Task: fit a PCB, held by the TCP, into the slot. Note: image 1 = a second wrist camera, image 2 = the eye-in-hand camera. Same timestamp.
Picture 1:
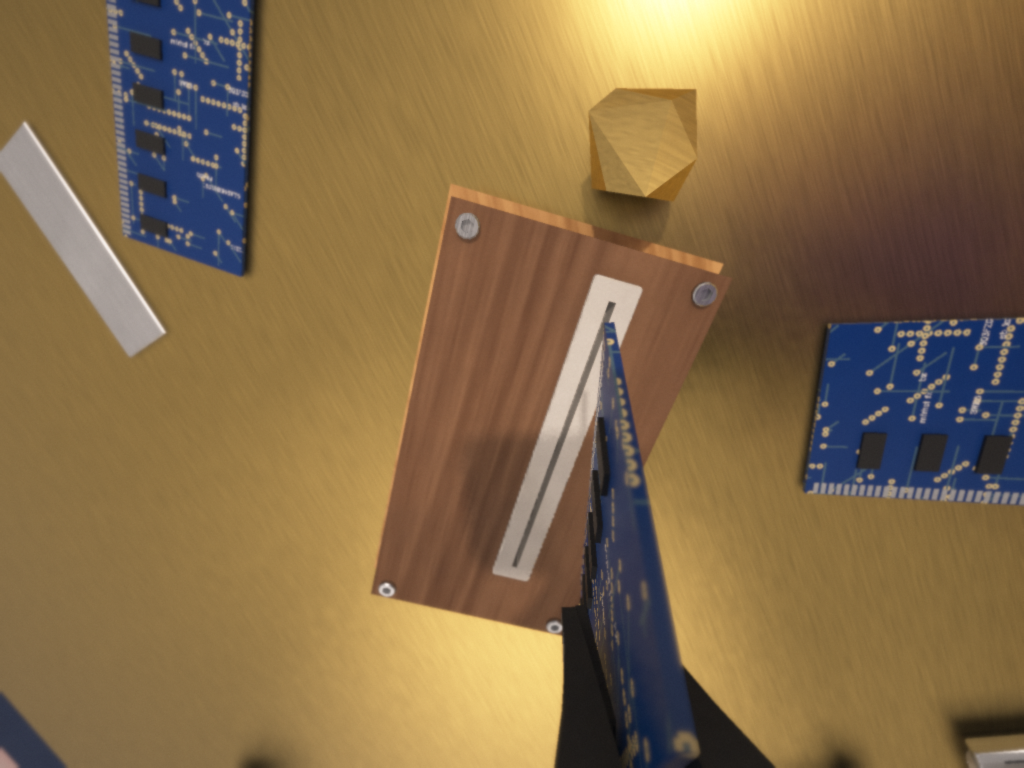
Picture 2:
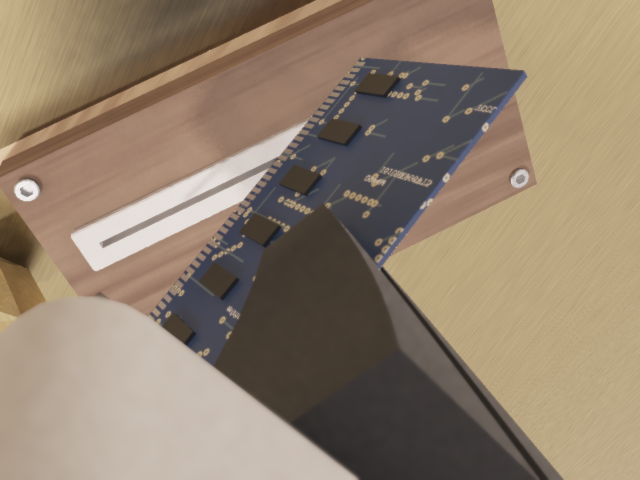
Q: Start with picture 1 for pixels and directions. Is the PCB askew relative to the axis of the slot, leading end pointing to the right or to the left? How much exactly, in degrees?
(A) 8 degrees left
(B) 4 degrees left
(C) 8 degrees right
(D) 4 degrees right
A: C
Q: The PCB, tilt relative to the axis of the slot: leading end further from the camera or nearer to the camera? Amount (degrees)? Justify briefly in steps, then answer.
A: Leading end at (592, 489)
30 mm back along its center line: (603, 630)
If it were straight, that would be at (621, 600)
The difference has a component of 36.4 px further from the camera
At about 4.11 px/mm, that's 36.4 / 4.11 = 8.9 mm
Its rear end leans asin(8.9 / 30) = 17° that way, so its leading end points nearer to the camera
Final answer: Nearer, 17 degrees
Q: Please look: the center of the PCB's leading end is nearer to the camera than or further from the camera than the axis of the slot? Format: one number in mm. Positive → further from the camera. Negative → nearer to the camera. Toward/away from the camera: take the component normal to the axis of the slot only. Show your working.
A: Picture 1: leading end at (592, 489), slot at (556, 453)
Picture 2: leading end at (242, 204), slot at (257, 170)
Let g be the gap along the axis, d the offset away from picture 1's camera, and s the offset to the right in picture 1
s ≈ 7.1 mm
In picture 1 it looks 9.5 mm out along the axis: 0.53 g + 0.84 d - 0.04 s = 9.5
In picture 2 it looks 5.7 mm out along the axis: 0.39 g - 0.43 d - 0.81 s = 5.7
Solving: g = 24.9 mm, d = -4.1 mm
Final answer: -4.1
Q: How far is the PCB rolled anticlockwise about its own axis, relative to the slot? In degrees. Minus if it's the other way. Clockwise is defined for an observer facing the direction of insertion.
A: 18
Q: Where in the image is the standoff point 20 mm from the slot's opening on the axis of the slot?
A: (563, 495)
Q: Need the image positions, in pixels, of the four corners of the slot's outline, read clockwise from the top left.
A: (606, 308), (613, 310), (518, 563), (513, 562)
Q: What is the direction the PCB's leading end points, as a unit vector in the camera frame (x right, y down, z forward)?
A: [0.09, -0.65, 0.76]
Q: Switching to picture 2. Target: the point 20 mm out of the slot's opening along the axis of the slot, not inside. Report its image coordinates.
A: (272, 198)
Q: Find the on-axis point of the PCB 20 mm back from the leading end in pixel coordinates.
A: (283, 225)
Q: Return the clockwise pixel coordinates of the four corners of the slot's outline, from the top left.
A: (105, 239), (404, 95), (406, 102), (109, 245)
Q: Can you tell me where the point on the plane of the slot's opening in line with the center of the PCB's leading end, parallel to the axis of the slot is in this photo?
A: (227, 167)
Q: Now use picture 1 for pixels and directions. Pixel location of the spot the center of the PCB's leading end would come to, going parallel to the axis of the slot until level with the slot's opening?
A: (578, 436)
